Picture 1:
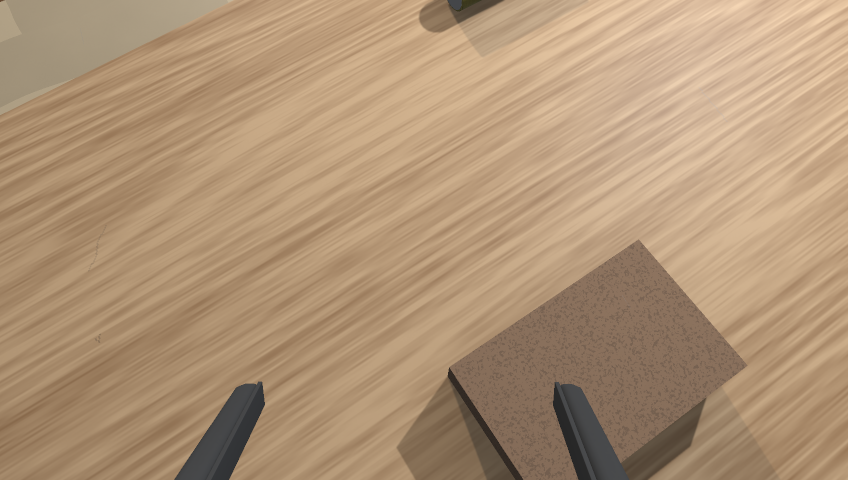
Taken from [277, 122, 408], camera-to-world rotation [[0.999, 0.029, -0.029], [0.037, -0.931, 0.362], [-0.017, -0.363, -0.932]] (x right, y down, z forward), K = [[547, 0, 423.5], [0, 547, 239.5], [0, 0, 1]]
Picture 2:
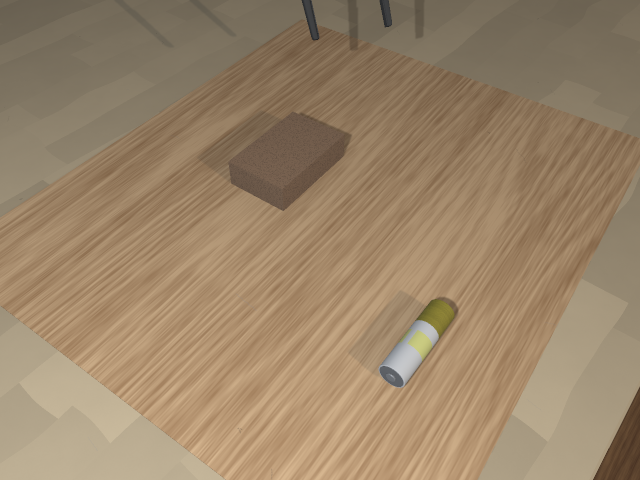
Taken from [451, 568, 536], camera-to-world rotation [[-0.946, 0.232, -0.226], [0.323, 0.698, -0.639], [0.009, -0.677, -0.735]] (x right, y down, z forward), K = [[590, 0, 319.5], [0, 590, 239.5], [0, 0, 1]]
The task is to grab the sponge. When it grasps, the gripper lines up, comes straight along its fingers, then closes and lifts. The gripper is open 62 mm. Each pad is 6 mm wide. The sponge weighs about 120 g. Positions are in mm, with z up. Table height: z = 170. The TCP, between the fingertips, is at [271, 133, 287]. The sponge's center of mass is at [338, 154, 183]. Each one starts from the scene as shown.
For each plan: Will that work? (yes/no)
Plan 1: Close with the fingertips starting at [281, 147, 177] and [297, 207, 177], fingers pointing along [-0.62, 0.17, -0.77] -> no
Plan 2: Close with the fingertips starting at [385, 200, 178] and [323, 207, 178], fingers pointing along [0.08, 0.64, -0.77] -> no
